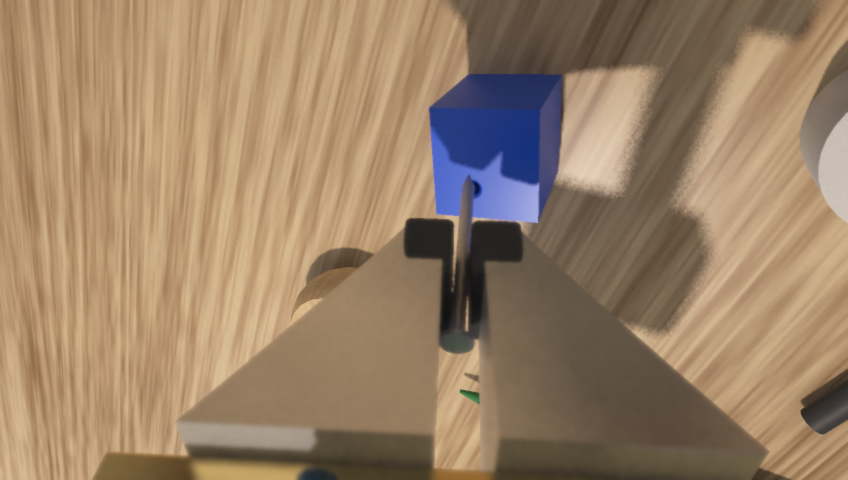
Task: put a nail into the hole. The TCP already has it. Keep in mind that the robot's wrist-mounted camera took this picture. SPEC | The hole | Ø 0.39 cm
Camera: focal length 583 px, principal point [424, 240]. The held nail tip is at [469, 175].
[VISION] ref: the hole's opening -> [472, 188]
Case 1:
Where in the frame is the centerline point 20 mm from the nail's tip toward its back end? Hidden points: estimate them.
[464, 234]

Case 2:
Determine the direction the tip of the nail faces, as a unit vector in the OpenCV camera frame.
[0.10, -0.71, 0.69]

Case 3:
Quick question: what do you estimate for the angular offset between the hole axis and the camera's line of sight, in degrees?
28

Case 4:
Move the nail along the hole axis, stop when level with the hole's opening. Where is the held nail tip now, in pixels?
[475, 166]

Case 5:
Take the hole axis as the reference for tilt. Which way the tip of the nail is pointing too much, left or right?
It points too much to the left.

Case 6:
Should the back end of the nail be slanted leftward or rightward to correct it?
It should be slanted leftward.

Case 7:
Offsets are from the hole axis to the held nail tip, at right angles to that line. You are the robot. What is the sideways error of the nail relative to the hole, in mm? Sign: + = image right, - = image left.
+0.6 mm

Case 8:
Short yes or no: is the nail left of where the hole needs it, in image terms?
No

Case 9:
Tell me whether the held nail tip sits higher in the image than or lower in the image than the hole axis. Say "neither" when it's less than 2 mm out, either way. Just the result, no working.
higher

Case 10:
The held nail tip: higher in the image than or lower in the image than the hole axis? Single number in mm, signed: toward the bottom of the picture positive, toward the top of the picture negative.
-6.2

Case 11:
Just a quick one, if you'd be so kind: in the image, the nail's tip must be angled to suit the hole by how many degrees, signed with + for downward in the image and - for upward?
+16°

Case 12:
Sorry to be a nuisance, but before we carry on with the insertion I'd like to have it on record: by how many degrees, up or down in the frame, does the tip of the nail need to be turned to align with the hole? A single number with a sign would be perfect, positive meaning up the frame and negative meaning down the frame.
-16°

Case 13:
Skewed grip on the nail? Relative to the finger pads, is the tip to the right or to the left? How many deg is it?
3° right
